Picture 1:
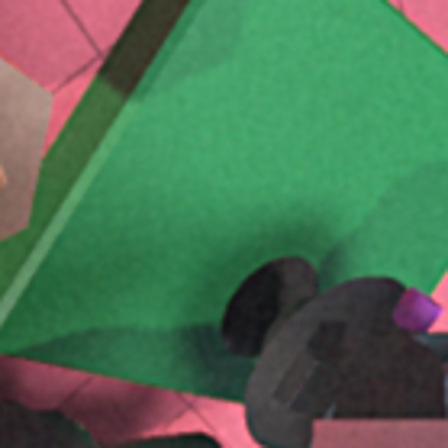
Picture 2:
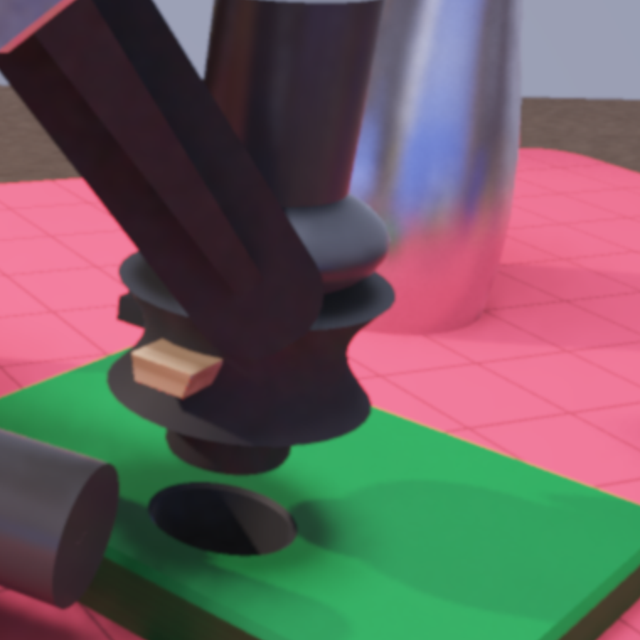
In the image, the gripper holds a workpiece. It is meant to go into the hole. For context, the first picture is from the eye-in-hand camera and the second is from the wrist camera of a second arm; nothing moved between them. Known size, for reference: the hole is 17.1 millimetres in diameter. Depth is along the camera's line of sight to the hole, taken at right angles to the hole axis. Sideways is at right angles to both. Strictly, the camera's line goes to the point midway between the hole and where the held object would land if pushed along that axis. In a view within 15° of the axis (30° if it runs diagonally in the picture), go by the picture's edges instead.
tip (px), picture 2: (226, 447)
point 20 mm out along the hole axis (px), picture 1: (352, 380)
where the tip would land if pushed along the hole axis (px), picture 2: (213, 511)
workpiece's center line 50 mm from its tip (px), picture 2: (294, 25)
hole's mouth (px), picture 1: (270, 307)

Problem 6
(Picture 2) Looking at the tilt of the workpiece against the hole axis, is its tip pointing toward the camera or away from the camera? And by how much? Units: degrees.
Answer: away, 1°

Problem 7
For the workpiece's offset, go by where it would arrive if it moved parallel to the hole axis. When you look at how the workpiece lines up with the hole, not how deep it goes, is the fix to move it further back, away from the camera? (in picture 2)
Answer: No
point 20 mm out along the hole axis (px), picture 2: (250, 372)
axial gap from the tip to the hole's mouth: 9.1 mm
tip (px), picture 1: (302, 335)
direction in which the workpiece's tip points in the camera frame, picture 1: [-0.63, -0.49, 0.60]

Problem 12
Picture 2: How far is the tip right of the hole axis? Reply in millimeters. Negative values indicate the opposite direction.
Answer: -1.1
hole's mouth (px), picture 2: (221, 517)

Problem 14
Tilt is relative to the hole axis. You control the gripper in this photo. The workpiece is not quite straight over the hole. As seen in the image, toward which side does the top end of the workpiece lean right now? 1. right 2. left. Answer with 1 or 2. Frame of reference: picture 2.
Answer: 2

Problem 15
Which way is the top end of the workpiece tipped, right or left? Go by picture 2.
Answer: It's tipped left.
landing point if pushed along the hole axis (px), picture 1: (266, 302)
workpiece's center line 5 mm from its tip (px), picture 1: (322, 354)

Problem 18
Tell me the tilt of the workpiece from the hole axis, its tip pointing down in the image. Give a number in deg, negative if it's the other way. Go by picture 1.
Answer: -2

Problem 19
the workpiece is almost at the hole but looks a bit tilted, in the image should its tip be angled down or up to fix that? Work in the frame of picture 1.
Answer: its tip should be angled down.
